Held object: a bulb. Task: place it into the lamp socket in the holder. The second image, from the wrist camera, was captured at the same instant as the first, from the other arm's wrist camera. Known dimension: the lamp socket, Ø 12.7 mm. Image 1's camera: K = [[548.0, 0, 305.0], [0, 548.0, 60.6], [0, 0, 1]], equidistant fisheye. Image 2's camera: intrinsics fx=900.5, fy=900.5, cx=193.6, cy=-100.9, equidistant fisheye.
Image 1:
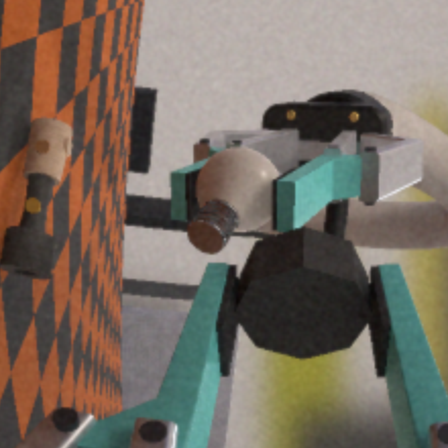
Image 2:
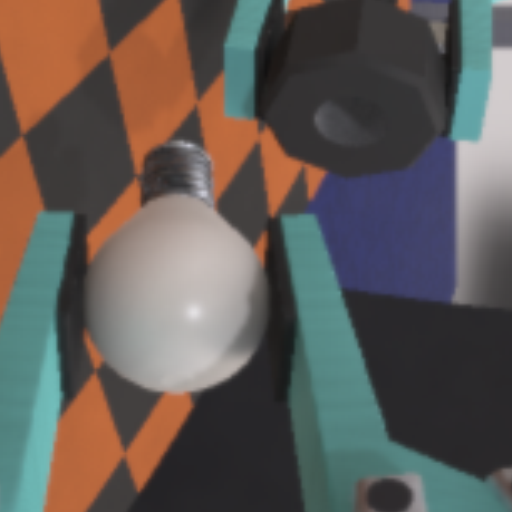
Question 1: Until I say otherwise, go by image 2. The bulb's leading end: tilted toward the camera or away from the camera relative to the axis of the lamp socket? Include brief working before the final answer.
If it were straight, the bulb would be seen about 53° from end-on
It's seen about 48° from end-on
Its rear end leans 53 - 48 = 5° toward the camera, so its leading end points away from the camera
=> away
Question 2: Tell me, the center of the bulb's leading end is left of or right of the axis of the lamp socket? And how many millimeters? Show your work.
Leading end at (177, 163), lamp socket at (351, 122)
Gap along the axis ≈ 13.0 mm
Pushed straight in, it lands at (195, 107)
Its miss has a component of 155.8 px left
Scale that way ≈ 5.74 px/mm
Offset = 155.8 / 5.74 = 27.1 mm
=> left, 27.1 mm
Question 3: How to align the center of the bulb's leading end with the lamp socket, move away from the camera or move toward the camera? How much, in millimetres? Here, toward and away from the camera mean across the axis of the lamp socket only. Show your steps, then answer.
Leading end at (177, 163), lamp socket at (351, 122)
Gap along the axis ≈ 13.0 mm
Pushed straight in, it lands at (195, 107)
Its miss has a component of 19.8 px away from the camera
Scale that way ≈ 3.81 px/mm
Offset = 19.8 / 3.81 = 5.2 mm
=> toward, 5.2 mm
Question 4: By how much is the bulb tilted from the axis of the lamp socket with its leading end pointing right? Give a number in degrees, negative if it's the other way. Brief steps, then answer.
Leading end at (177, 163)
30 mm back along its center line: (175, 313)
If it were straight, that would be at (127, 313)
The difference has a component of 47.2 px right
At about 6.88 px/mm, that's 47.2 / 6.88 = 6.9 mm
Its rear end leans asin(6.9 / 30) = 13° that way, so its leading end points left
=> -13
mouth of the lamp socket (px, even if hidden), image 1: (304, 274)
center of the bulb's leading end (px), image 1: (205, 238)
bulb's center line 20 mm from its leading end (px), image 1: (230, 202)
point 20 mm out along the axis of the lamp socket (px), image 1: (304, 228)
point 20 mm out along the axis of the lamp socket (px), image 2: (337, 214)
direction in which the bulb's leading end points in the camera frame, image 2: [-0.01, -0.52, 0.85]
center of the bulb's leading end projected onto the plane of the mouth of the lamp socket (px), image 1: (197, 269)
